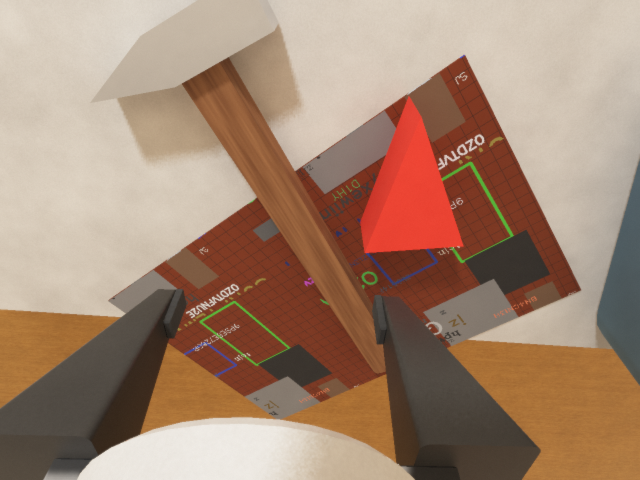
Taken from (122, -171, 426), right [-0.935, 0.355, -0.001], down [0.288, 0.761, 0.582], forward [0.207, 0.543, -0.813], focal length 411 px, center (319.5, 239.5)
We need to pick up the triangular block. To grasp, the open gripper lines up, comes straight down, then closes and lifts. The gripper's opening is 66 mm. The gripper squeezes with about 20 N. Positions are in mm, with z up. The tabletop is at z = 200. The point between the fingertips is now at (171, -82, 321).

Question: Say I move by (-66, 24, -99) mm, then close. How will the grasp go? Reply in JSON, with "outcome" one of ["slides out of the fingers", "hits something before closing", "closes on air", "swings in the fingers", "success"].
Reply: {"outcome": "success"}

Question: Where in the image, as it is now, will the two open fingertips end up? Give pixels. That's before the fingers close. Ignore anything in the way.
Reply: (363, 169) and (483, 173)

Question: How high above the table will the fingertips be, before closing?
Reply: 21 mm

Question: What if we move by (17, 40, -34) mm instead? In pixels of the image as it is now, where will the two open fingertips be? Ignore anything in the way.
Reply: (218, 314) and (355, 318)

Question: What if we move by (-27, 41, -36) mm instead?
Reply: (303, 288) and (445, 292)

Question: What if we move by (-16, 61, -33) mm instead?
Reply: (298, 326) and (432, 330)

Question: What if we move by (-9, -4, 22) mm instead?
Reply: (182, 331) and (404, 337)
